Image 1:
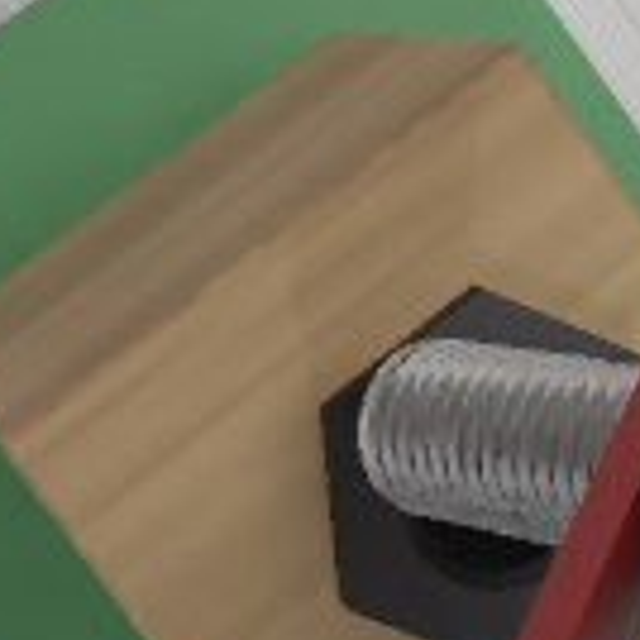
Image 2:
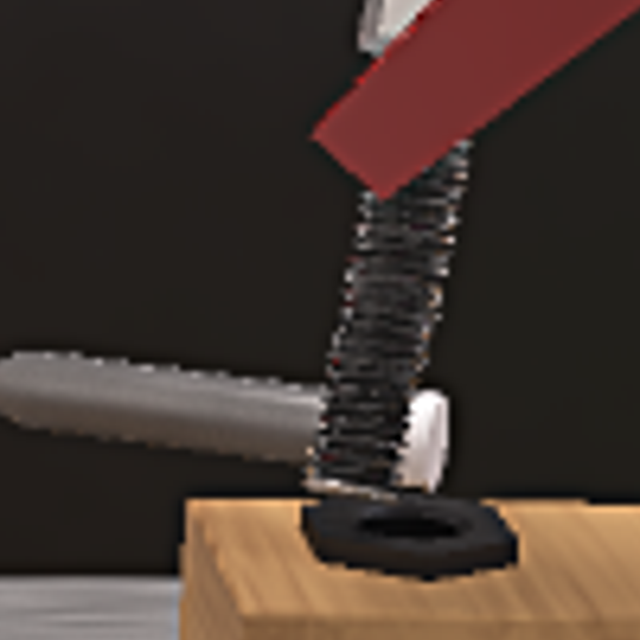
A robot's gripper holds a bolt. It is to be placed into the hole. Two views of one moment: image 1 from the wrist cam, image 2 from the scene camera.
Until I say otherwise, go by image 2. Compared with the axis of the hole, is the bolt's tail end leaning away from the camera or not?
yes
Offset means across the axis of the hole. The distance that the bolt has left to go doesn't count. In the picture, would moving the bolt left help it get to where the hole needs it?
No
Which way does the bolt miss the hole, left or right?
left
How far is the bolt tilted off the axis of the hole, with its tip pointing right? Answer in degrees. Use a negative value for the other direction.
-8
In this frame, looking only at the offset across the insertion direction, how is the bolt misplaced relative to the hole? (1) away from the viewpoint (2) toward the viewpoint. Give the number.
2
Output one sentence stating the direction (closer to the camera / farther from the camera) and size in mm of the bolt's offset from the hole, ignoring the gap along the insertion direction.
The bolt is 3.1 mm closer to the camera.
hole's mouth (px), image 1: (503, 483)
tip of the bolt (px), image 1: (426, 424)
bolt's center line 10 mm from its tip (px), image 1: (531, 443)
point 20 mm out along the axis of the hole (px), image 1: (598, 549)
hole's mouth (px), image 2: (409, 520)
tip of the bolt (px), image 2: (349, 496)
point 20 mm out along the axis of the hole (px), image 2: (422, 321)
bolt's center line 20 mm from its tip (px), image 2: (391, 295)
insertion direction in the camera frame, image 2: [-0.06, 0.99, 0.11]
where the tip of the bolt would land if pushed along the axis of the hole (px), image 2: (348, 525)
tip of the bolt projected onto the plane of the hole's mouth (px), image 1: (415, 416)
